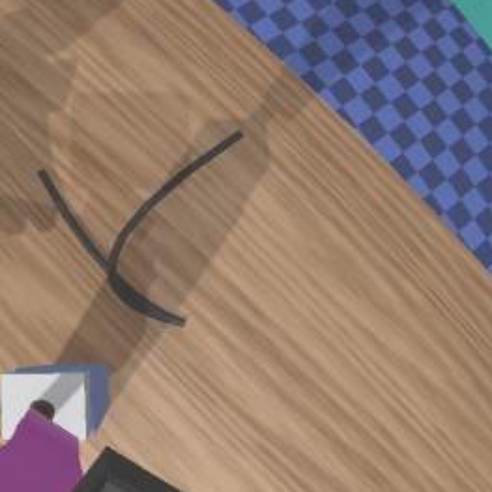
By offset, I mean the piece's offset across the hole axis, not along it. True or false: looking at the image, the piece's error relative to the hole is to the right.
True
